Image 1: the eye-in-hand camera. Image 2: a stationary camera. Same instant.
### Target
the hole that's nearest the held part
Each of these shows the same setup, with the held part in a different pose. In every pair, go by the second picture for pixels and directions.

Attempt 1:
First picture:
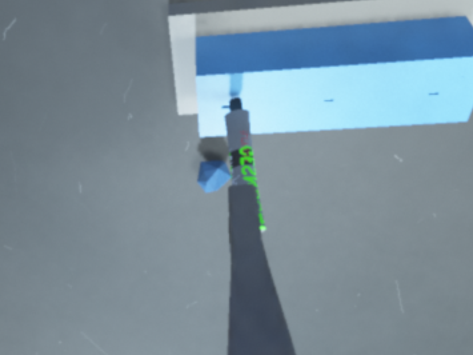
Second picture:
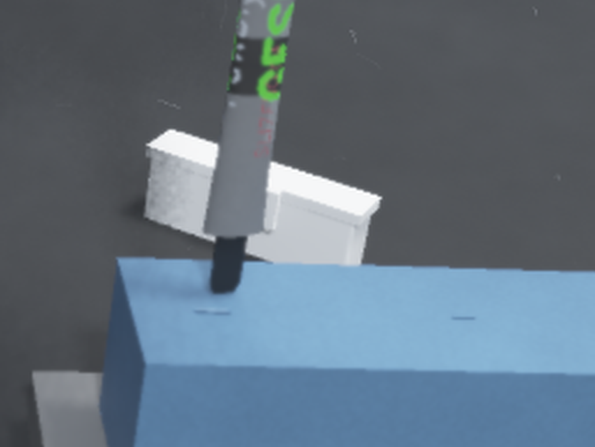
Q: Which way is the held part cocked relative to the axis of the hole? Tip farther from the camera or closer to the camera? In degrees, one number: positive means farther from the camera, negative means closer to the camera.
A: -2
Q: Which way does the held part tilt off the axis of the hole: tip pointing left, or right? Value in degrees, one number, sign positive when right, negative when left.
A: 1
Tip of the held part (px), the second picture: [223, 292]
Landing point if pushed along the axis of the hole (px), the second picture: [222, 296]
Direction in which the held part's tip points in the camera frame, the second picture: [-0.08, 0.89, 0.45]

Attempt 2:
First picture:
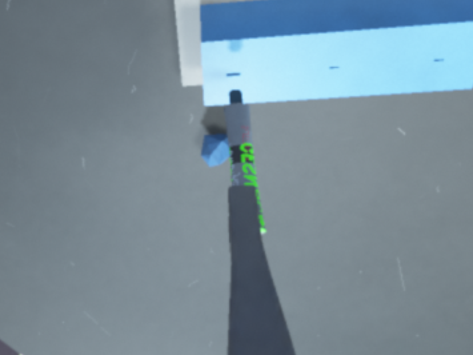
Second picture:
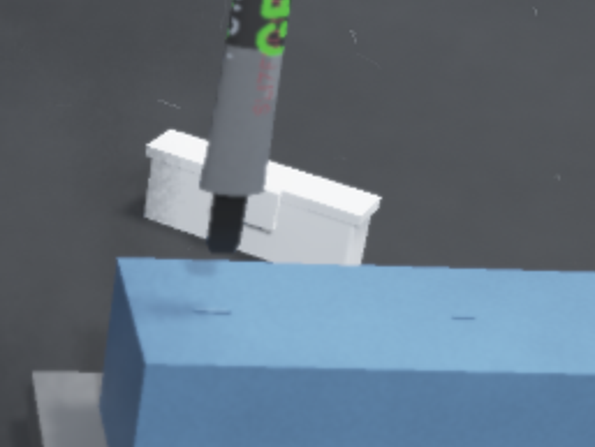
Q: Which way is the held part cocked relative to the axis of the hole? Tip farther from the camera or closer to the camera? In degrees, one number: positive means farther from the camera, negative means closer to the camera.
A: 0
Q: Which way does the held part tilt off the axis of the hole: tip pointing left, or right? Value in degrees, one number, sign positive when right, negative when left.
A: 0
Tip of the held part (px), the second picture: [221, 252]
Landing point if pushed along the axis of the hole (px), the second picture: [212, 311]
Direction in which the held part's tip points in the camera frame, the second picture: [-0.09, 0.87, 0.49]

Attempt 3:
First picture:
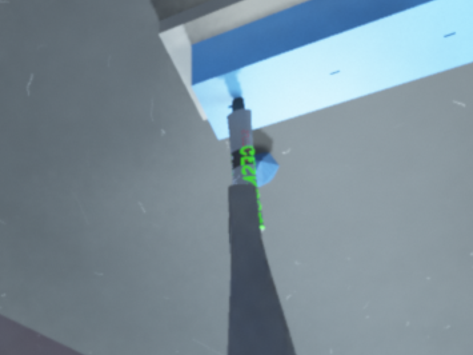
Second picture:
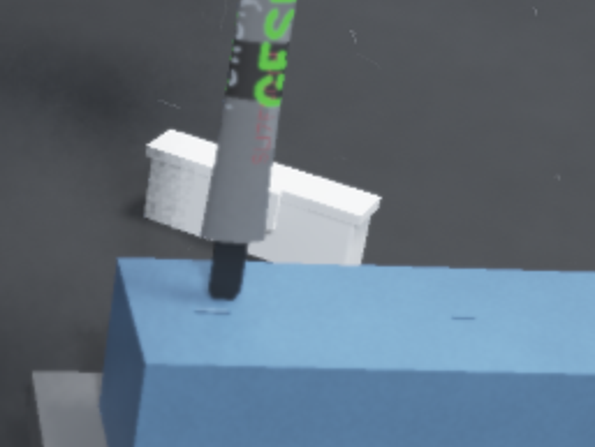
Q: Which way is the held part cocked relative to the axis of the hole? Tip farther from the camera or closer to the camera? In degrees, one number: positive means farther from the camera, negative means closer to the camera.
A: -4
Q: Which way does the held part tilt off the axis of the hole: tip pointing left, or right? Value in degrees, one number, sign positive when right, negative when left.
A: 1
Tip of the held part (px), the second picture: [223, 299]
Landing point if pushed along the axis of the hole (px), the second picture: [223, 300]
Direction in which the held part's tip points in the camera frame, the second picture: [-0.09, 0.90, 0.43]
